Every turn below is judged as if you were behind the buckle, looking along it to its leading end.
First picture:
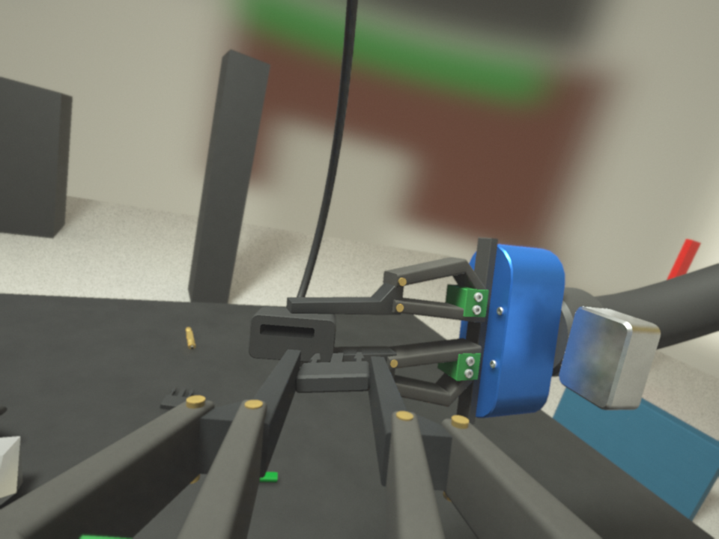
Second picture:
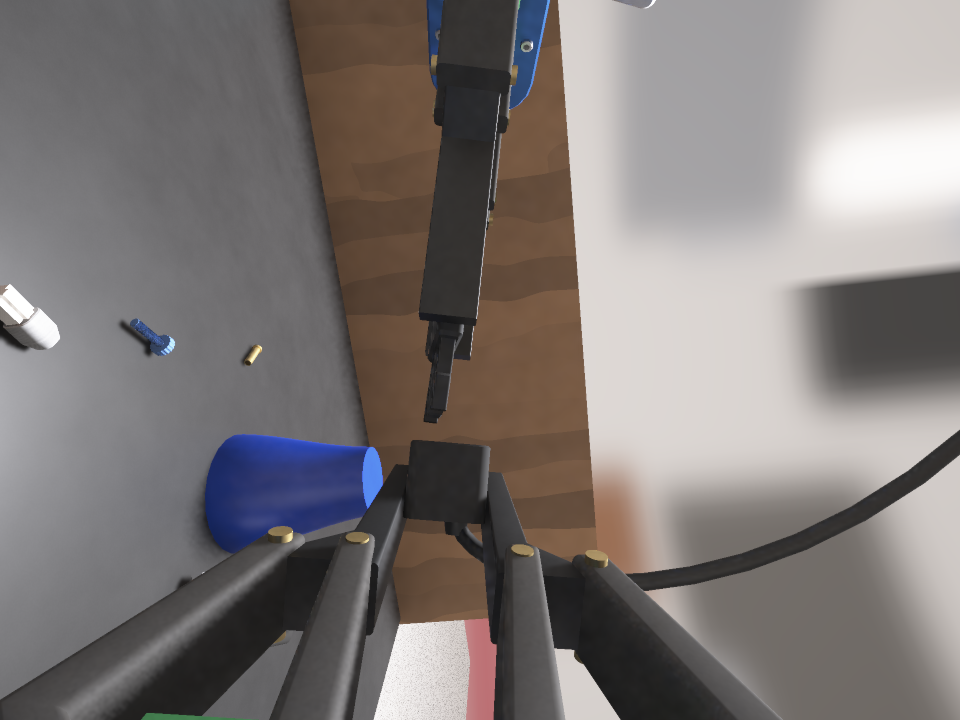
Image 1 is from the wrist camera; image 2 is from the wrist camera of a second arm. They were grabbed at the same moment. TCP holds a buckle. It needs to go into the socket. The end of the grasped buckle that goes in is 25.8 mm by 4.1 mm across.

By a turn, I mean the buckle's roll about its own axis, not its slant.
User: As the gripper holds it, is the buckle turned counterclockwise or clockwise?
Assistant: counterclockwise
